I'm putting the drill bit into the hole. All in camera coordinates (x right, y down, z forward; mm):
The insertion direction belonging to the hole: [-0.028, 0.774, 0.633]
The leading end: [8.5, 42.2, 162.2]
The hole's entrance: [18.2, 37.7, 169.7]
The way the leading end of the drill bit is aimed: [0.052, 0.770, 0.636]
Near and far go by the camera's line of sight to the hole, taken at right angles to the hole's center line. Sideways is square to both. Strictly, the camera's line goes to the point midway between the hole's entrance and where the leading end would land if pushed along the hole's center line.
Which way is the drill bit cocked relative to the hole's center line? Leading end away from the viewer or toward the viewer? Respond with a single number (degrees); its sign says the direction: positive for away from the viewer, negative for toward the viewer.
1

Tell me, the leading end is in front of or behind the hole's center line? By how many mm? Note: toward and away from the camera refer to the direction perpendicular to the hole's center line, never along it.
10 mm in front

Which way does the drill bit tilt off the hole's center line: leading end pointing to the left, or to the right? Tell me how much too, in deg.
5° right

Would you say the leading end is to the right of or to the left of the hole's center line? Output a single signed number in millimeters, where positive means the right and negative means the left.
-8
